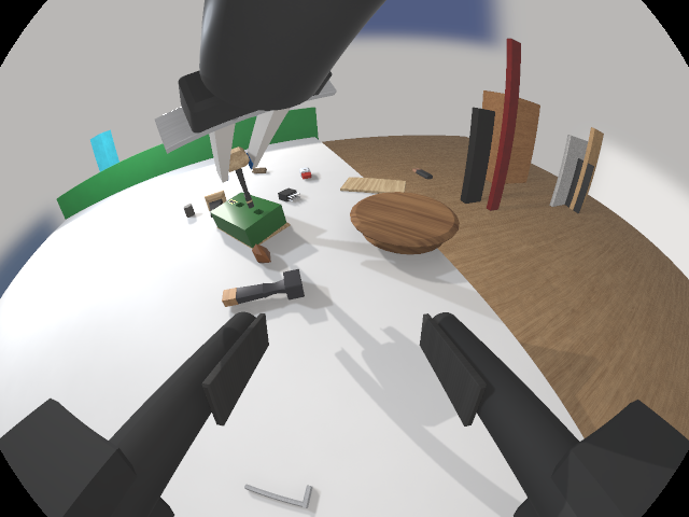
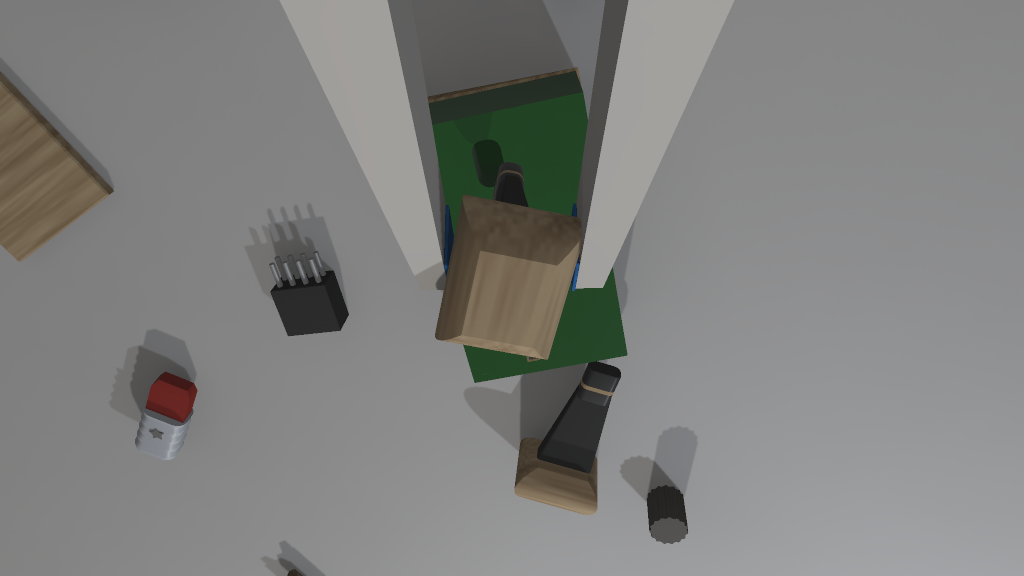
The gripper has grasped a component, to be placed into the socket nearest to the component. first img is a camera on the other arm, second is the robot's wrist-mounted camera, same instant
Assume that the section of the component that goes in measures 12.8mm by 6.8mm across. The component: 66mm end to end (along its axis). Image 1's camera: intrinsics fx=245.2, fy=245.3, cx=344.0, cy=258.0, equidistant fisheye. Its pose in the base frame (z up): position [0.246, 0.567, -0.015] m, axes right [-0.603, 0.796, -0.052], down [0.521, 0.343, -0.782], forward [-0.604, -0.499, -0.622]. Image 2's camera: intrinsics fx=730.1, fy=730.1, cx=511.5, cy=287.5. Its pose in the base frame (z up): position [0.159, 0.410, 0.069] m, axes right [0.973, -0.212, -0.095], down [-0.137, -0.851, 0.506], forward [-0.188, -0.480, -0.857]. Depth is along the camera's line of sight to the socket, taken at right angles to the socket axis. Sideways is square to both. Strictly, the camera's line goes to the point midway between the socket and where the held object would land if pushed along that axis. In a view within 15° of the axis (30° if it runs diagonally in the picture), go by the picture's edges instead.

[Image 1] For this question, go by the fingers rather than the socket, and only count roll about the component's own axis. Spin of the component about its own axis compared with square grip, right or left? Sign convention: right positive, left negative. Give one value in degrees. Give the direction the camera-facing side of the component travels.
-13
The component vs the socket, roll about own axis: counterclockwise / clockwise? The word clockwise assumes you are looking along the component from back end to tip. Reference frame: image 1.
clockwise
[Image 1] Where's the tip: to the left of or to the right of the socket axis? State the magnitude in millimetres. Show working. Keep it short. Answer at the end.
Tip at (251, 205), socket at (258, 211)
Gap along the axis ≈ 10.7 mm
Pushed straight in, it lands at (253, 213)
Its miss has a component of 5.0 px left
Scale that way ≈ 0.87 px/mm
Offset = 5.0 / 0.87 = 5.7 mm
Final answer: left, 5.7 mm
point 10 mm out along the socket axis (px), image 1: (255, 204)
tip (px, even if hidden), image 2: (507, 183)
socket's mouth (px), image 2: (489, 163)
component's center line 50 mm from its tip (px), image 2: (508, 264)
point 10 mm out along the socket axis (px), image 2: (488, 175)
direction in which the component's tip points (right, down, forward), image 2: [-0.01, -0.49, 0.87]
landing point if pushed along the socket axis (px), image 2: (507, 169)
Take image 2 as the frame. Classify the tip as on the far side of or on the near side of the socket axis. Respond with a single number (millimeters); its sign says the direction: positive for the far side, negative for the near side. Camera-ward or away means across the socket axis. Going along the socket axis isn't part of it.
+1.7
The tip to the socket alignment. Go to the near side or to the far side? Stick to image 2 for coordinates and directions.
near side
